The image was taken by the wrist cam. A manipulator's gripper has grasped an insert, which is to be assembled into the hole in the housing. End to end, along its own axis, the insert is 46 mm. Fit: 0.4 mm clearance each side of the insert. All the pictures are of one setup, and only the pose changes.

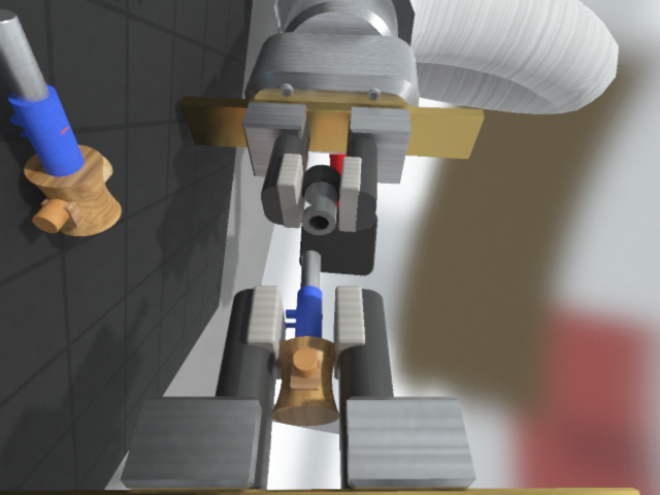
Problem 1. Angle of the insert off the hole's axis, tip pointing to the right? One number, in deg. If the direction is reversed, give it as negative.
-3

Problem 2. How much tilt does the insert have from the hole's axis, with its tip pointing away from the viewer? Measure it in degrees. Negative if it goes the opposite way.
-2

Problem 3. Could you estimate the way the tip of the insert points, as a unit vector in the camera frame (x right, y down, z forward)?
[-0.01, -0.76, 0.65]

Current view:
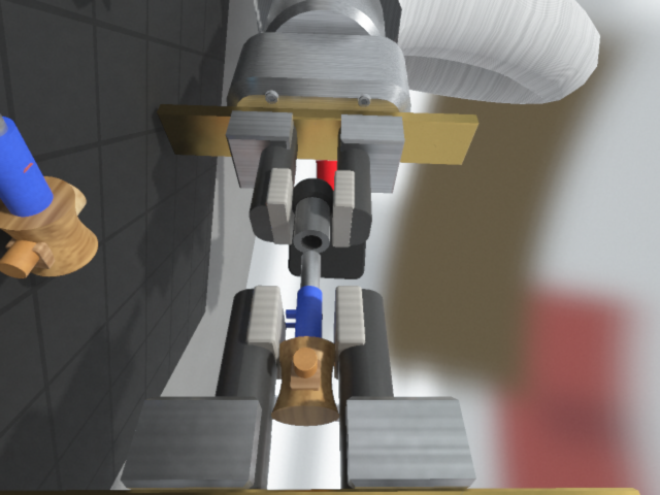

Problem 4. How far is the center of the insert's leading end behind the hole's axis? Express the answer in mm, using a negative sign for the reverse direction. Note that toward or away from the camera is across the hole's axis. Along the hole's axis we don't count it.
0.0

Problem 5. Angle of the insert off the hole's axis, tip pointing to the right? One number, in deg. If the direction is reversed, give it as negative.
0

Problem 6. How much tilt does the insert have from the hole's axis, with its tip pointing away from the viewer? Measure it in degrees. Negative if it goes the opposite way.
0

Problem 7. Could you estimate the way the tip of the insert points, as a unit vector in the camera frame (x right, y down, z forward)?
[-0.01, -0.76, 0.65]

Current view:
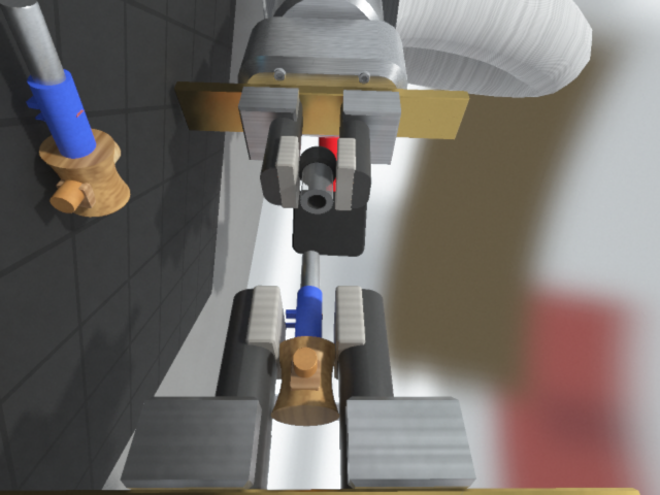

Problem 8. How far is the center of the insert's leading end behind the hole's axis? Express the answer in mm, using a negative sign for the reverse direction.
0.1

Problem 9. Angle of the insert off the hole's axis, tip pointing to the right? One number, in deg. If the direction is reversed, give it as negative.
0

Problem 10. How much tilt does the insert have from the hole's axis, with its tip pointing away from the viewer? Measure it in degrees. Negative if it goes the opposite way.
0

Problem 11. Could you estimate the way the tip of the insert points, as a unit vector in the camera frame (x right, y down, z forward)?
[-0.01, -0.76, 0.65]

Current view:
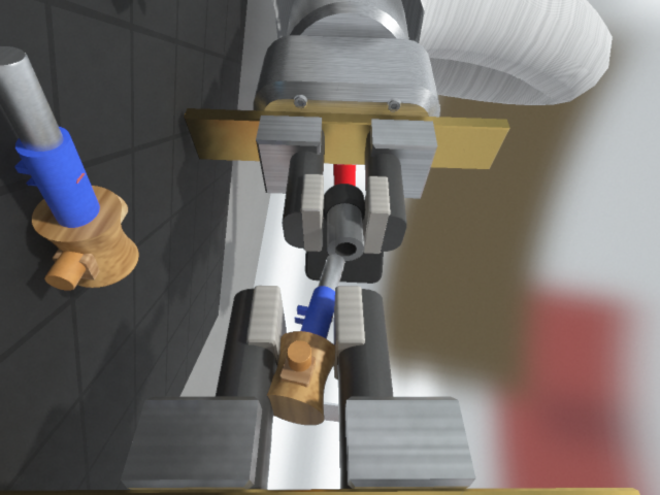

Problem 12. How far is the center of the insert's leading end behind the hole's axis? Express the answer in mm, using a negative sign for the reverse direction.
0.9

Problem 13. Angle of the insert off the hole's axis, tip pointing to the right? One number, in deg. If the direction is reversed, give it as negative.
13

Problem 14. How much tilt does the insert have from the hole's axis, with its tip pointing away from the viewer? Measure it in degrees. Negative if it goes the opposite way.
4

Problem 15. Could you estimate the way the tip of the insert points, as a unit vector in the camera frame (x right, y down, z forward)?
[0.23, -0.70, 0.67]

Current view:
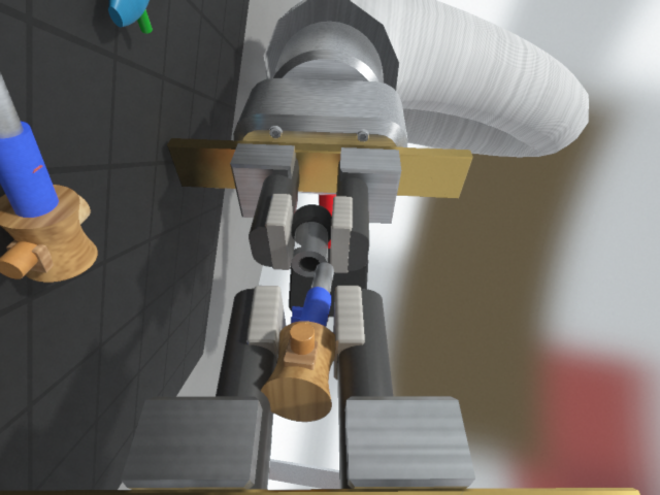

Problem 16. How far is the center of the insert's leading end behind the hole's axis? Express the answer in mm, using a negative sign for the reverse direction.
0.1

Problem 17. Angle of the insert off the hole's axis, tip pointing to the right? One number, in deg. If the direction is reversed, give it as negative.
7

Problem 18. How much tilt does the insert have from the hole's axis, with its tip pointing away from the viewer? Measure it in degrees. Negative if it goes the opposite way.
7

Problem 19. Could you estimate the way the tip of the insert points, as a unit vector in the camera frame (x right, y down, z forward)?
[0.12, -0.55, 0.82]

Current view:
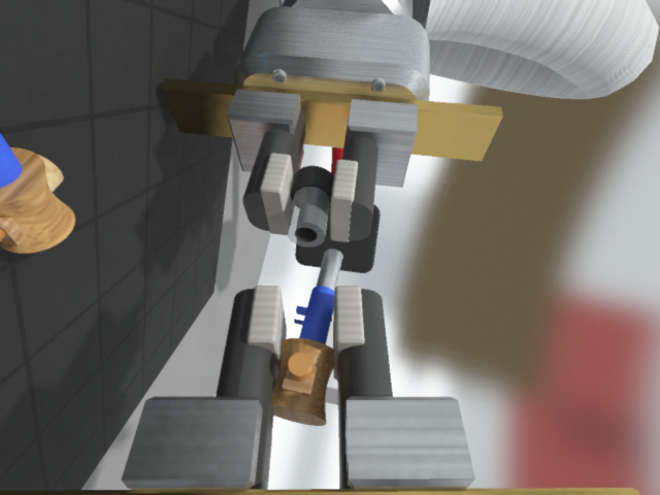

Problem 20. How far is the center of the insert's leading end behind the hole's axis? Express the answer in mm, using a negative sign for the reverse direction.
4.3

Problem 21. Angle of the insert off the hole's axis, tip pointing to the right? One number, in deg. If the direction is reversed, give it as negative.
6

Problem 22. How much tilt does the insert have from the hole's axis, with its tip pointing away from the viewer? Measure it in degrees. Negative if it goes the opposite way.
-3

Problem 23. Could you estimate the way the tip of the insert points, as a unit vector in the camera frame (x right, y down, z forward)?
[0.21, -0.79, 0.57]
